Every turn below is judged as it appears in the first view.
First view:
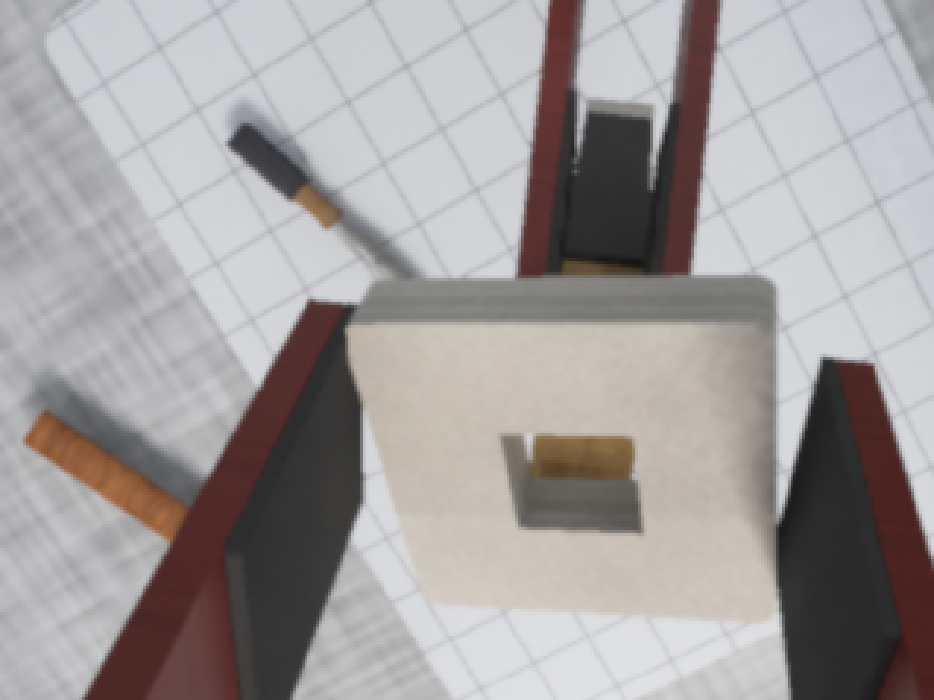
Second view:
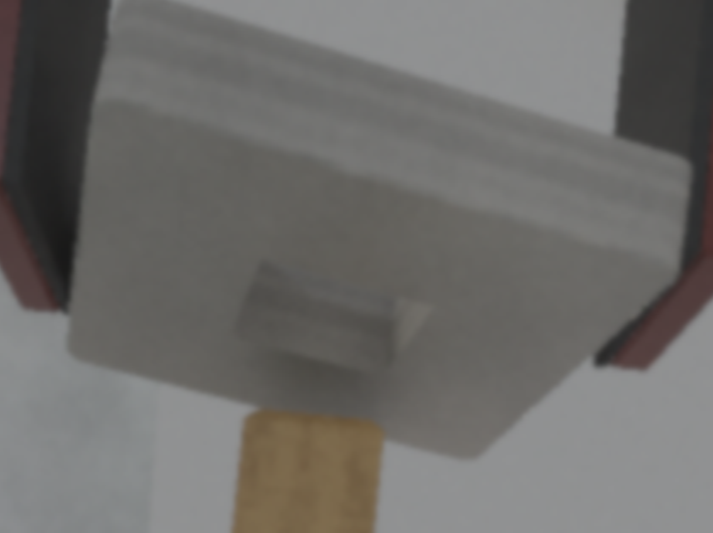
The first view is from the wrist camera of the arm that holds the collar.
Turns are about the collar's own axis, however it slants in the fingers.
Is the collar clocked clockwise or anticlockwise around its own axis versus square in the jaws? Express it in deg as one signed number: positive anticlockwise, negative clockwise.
+11.5
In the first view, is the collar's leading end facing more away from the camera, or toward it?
Away
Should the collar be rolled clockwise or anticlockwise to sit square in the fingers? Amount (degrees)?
Clockwise, 11.5°
